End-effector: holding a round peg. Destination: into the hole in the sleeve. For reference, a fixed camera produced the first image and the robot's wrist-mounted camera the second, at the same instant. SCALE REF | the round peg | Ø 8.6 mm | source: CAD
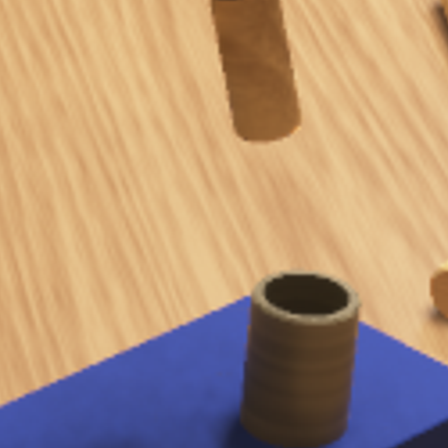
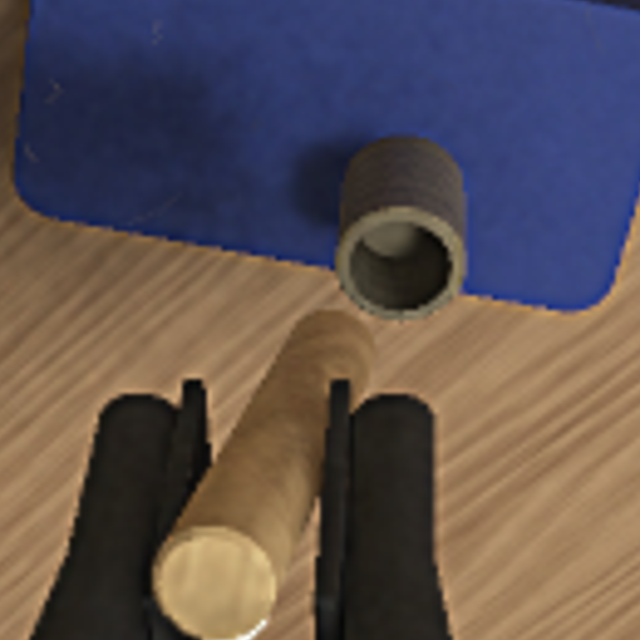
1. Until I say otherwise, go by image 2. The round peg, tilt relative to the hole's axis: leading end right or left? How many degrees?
7° right
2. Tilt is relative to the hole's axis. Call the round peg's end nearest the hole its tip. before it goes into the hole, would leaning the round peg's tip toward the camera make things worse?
no
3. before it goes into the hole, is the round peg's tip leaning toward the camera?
no
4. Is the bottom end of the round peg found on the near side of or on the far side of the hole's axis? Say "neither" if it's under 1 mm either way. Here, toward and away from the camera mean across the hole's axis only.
near side
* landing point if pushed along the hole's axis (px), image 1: (252, 301)
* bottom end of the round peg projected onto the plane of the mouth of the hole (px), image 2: (344, 229)
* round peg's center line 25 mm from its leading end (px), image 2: (284, 445)
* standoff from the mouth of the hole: 24 mm
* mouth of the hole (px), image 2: (400, 267)
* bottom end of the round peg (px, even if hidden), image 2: (332, 350)
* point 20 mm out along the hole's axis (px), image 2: (396, 366)
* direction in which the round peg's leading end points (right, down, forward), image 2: [0.10, -0.28, 0.96]
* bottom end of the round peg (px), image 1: (269, 129)
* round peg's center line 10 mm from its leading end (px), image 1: (255, 56)
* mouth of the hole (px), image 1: (306, 294)
